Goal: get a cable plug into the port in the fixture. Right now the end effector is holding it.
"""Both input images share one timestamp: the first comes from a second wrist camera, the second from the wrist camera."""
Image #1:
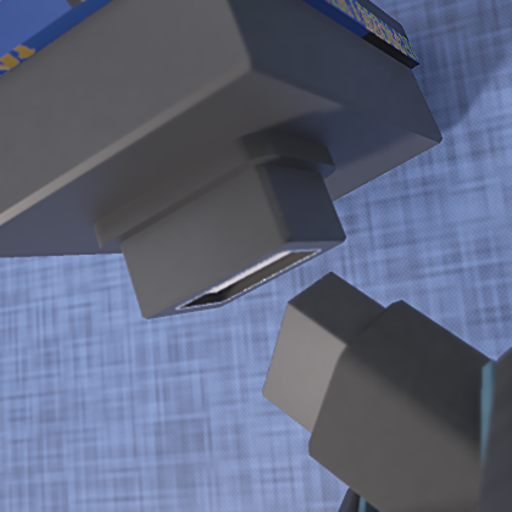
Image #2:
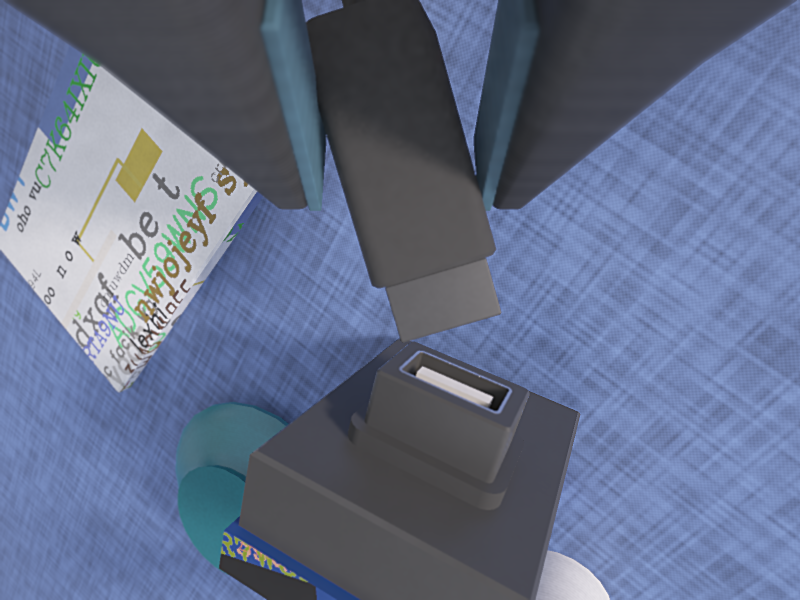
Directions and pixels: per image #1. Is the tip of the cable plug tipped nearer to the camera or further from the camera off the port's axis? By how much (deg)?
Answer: 18° further
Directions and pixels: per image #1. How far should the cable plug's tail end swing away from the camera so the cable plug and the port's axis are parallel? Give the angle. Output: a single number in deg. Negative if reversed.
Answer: 18
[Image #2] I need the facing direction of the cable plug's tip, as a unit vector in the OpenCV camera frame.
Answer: [0.28, 0.95, 0.09]
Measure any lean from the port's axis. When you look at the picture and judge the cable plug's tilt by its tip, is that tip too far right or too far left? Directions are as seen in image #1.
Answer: The tip is too far left.
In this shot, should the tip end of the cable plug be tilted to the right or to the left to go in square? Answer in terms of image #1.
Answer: It should be tilted to the right.
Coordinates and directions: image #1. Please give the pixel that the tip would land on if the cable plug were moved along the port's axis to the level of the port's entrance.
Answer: [271, 266]
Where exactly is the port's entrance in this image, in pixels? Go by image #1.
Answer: [250, 278]
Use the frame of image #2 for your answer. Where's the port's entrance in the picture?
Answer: [456, 379]
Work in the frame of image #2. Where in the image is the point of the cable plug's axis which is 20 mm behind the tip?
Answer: [410, 191]
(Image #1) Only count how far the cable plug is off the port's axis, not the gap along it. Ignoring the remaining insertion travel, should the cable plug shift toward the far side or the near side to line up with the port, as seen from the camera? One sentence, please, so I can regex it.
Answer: It should shift toward the far side.
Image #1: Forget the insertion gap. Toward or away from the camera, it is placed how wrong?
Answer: Too much toward the camera
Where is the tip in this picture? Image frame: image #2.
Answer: [449, 325]
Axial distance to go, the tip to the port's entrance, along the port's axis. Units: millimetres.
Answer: 8.0 mm
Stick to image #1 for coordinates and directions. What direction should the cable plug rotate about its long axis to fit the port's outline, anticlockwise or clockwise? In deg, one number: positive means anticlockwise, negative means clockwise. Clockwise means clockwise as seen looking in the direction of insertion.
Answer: -24
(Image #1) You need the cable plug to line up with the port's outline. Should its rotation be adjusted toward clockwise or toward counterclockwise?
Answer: It should be adjusted toward clockwise.
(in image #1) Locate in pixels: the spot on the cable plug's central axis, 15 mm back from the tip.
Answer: [402, 410]
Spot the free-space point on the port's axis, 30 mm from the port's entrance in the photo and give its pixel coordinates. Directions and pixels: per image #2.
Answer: [518, 183]
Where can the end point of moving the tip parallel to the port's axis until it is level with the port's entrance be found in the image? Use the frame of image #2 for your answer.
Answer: [435, 372]
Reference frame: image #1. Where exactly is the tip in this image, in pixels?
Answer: [295, 332]
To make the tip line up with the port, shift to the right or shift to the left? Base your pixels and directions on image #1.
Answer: left
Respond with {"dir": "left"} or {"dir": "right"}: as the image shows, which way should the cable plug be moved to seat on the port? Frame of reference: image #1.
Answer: {"dir": "left"}
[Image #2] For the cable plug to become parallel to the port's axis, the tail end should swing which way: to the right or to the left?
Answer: right
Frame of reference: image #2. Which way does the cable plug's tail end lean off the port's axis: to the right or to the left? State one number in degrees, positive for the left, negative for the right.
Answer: 32
